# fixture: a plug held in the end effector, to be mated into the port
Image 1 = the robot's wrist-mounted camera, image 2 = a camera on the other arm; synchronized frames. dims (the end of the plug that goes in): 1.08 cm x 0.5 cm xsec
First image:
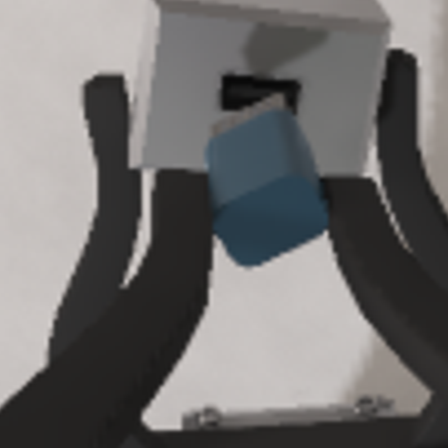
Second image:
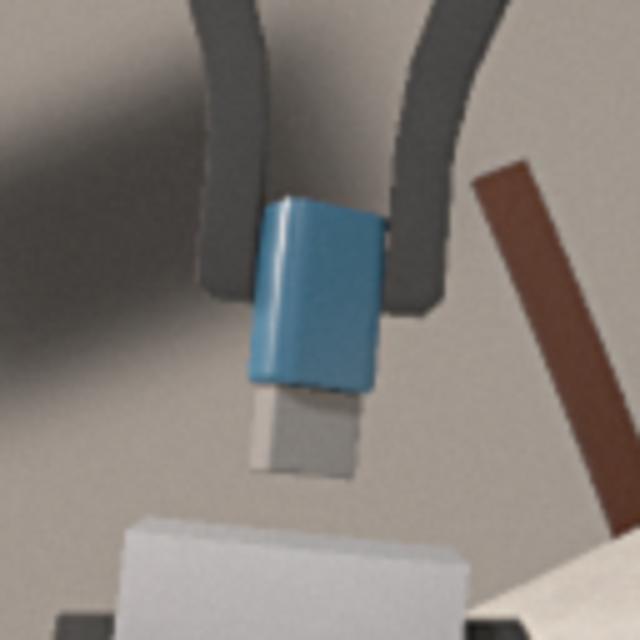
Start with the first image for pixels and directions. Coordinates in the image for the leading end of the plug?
(252, 123)

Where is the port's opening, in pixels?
(259, 95)

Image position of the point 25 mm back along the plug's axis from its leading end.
(267, 208)

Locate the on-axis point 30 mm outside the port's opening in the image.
(281, 183)

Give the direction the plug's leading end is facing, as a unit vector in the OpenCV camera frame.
[0.03, -0.27, 0.96]

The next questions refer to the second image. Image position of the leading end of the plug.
(302, 475)

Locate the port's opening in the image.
(309, 535)

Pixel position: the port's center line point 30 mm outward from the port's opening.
(336, 262)

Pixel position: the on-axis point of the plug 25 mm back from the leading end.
(323, 244)

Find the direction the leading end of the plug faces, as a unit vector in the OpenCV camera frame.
[-0.10, 0.99, -0.08]

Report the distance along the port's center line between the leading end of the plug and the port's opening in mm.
6.3 mm

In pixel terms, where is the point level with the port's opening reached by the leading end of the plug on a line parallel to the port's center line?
(296, 534)

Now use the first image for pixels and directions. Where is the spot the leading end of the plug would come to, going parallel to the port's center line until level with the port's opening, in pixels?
(248, 106)

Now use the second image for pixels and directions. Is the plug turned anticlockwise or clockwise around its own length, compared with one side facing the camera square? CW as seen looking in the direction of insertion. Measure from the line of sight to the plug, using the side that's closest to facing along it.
Anticlockwise

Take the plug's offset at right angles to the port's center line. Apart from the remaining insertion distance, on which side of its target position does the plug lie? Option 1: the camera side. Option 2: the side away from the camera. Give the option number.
1

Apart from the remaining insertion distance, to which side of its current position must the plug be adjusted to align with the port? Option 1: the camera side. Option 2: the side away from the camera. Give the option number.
2

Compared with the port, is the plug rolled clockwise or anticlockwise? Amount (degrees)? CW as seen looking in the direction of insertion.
Anticlockwise, 35°

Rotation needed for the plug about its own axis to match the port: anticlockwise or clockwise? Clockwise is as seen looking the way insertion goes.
Clockwise

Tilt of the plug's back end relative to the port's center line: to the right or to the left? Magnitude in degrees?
0°

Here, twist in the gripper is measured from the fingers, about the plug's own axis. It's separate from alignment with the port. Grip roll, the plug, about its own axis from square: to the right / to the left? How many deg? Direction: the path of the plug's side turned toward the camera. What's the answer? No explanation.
Right, 31°

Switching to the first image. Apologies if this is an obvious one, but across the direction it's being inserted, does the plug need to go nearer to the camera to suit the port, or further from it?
nearer
